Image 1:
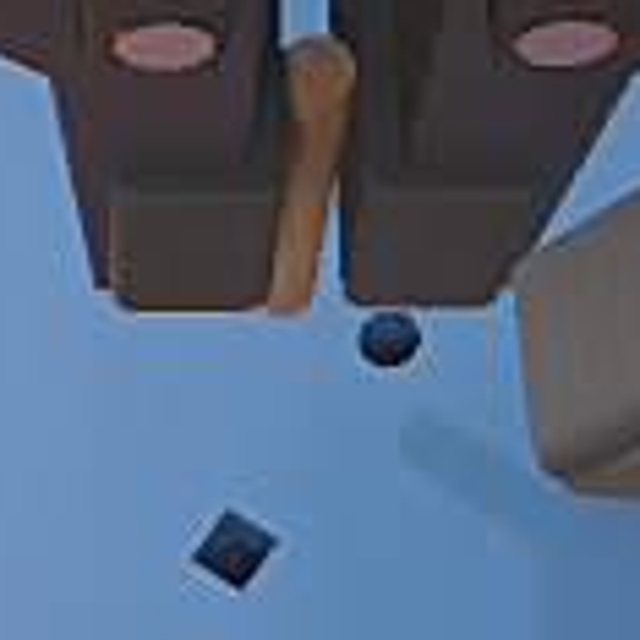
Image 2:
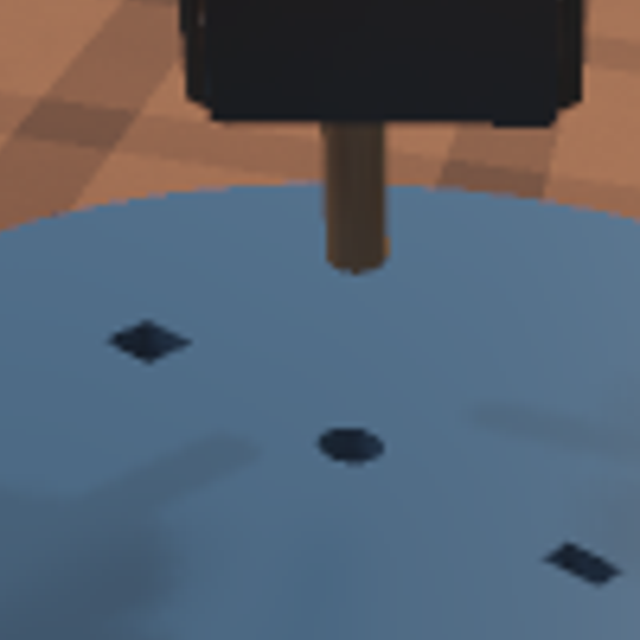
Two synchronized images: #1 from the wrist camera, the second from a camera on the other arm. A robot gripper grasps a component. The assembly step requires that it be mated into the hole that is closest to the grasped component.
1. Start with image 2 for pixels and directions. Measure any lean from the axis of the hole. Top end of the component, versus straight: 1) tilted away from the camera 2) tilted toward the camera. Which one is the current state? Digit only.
2
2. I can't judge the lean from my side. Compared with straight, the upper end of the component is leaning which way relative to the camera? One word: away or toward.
toward
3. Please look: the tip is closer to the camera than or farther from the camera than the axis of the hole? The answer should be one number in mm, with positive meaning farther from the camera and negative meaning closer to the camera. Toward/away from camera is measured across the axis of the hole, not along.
5.7
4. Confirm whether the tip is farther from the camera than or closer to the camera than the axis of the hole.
farther
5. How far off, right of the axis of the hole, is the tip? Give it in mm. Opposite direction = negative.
-0.8
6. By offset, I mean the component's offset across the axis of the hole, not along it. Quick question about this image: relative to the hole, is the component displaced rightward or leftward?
It's displaced leftward.
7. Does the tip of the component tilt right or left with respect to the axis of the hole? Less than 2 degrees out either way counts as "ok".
right
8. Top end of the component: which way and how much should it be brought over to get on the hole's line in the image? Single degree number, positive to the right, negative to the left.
6°
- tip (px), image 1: (283, 288)
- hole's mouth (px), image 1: (389, 339)
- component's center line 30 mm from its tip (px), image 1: (312, 103)
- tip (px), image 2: (357, 253)
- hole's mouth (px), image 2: (350, 445)
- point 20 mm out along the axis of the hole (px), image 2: (377, 171)
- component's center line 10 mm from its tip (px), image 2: (354, 132)
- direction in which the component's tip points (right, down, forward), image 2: [0.02, 0.81, 0.58]
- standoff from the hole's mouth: 11.3 mm
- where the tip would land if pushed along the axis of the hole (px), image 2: (343, 401)
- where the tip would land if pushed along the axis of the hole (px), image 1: (310, 356)
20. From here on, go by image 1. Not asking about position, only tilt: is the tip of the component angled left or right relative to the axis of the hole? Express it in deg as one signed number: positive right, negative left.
-11
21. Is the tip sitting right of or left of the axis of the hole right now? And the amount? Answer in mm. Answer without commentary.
left, 5.7 mm
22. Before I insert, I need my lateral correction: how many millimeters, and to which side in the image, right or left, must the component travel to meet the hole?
5.7 mm, right
